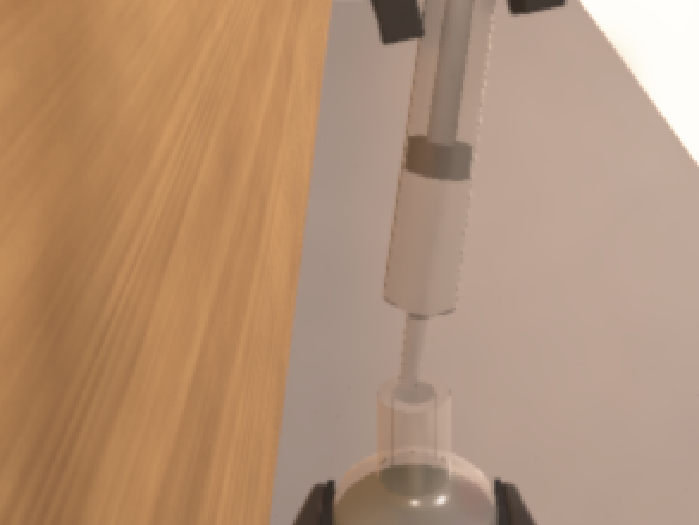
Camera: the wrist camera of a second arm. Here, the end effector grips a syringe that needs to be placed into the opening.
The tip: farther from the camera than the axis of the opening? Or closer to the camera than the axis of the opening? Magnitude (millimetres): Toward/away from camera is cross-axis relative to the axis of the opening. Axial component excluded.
Farther, 1 mm
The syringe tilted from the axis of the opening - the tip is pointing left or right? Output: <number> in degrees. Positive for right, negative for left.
-8
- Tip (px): [407, 386]
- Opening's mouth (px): [413, 392]
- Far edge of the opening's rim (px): [413, 380]
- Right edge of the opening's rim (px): [435, 392]
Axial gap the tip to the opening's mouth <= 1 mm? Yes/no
Yes
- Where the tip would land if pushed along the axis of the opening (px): [407, 388]
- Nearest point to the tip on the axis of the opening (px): [413, 389]
